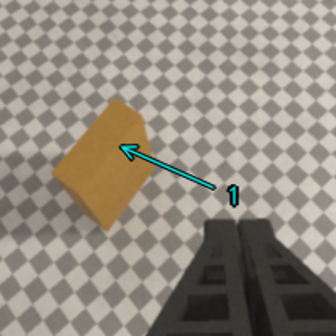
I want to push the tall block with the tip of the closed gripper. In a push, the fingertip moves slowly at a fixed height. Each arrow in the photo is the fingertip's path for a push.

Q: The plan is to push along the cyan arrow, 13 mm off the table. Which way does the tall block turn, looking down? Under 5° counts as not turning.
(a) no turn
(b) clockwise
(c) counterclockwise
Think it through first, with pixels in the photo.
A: The push goes from [213, 187] to [122, 147].
In the photo, it goes mostly left.
The center of mass is at [110, 170]. Projected to the push's height, it's at [118, 185].
The push's line passes above the center of mass.
Pushing left, above the center of mass, turns it counterclockwise.
Answer: c
